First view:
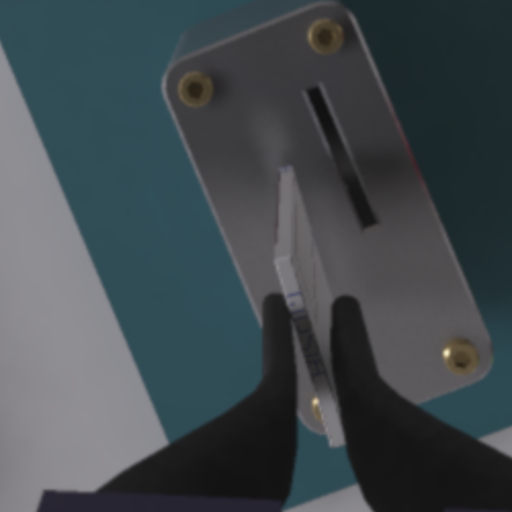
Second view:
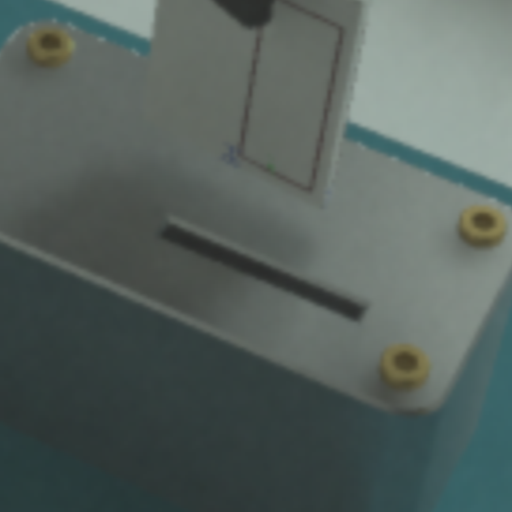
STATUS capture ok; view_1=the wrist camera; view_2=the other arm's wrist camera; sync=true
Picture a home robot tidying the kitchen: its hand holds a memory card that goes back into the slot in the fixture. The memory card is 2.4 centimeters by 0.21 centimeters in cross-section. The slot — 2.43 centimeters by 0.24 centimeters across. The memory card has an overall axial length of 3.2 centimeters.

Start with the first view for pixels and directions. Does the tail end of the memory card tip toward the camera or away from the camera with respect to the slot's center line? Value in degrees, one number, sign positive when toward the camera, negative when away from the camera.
-1
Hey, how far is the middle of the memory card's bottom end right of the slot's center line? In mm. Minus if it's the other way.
-9
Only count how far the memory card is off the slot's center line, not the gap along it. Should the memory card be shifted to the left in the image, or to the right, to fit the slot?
It should be shifted to the right.
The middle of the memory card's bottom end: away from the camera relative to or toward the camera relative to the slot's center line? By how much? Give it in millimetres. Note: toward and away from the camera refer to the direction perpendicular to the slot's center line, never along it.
Away, 10 mm
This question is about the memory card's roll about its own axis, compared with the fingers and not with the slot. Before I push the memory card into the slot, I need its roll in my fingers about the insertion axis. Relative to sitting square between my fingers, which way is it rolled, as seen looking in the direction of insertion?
Counterclockwise
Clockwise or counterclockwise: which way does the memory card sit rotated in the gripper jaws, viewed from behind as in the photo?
Counterclockwise
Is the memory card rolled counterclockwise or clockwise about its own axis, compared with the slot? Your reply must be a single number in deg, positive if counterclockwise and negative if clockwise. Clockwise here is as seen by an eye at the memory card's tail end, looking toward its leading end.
-6
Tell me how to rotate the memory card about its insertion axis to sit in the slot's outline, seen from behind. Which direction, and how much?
Counterclockwise, 6 degrees
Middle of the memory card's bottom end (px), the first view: (307,238)
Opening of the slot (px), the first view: (341,158)
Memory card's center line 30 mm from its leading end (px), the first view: (311,343)
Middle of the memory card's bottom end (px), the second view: (234,159)
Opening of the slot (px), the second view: (261,268)
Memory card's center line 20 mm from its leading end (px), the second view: (255,33)
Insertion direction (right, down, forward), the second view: [-0.02, 0.66, 0.75]
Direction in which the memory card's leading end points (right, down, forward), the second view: [-0.05, 0.70, 0.71]
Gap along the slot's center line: 4 mm
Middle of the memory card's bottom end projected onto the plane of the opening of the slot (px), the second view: (231,181)
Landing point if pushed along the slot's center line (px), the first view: (305,228)
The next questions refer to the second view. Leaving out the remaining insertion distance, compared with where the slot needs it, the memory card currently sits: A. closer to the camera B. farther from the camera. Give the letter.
B
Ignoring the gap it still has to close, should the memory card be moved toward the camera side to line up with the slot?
Yes
